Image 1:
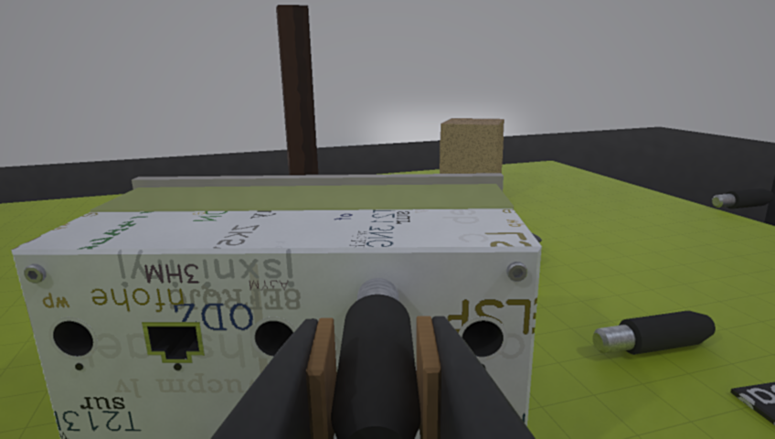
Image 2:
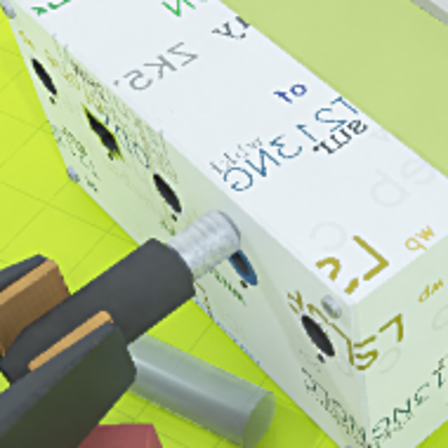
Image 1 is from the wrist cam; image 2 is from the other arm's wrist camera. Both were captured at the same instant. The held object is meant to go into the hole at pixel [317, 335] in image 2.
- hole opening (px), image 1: (482, 338)
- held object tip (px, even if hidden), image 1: (378, 294)
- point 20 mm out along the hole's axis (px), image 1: (497, 391)
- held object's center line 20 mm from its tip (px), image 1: (377, 339)
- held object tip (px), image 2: (229, 225)
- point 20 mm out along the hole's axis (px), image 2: (235, 398)
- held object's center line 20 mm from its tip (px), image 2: (147, 286)
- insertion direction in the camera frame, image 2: [0.74, -0.55, 0.40]
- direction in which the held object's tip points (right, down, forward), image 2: [0.71, -0.57, 0.42]
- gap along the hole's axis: 0.3 mm
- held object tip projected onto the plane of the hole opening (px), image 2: (230, 225)
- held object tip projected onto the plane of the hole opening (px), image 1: (378, 293)
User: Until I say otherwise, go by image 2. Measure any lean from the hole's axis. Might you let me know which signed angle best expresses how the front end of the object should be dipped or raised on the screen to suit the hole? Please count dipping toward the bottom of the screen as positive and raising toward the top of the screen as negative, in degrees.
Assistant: +2°
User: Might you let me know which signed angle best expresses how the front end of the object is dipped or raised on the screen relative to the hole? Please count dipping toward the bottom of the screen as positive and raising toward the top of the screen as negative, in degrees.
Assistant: -2°
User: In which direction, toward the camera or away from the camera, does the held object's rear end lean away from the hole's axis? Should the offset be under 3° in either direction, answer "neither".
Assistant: neither
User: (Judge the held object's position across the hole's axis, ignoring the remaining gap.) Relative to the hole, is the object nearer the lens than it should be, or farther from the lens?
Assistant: Farther
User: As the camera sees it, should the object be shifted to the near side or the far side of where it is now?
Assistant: the near side
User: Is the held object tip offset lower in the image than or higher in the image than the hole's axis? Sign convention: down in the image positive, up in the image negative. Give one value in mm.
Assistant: -27.2
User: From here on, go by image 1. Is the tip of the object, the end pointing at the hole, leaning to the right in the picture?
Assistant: No
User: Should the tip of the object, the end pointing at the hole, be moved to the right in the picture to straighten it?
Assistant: Yes
